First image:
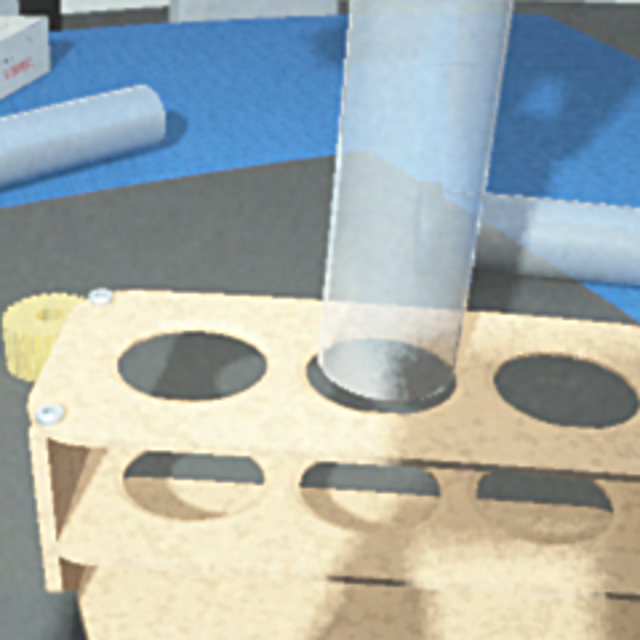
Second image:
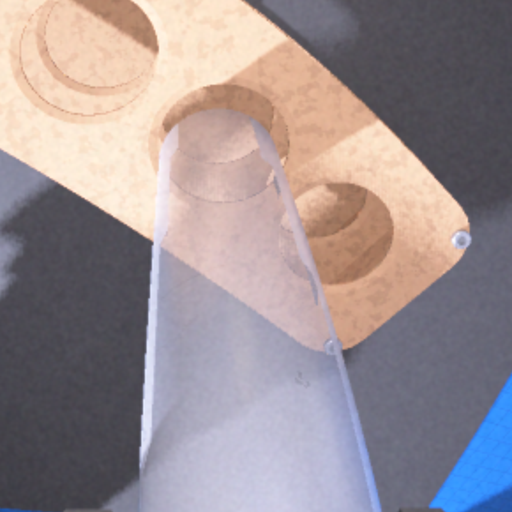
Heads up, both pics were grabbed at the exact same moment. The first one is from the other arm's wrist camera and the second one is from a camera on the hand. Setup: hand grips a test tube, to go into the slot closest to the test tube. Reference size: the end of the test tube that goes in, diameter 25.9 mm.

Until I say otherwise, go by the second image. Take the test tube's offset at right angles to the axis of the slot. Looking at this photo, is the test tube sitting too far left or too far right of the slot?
It's sitting too far left.
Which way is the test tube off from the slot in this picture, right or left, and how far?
Left, 1.8 mm
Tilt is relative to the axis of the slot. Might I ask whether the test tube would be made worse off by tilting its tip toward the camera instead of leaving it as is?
Yes
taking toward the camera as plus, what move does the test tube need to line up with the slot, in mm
+2.3 mm
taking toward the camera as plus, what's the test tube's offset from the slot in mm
-2.3 mm
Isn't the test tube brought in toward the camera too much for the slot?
No
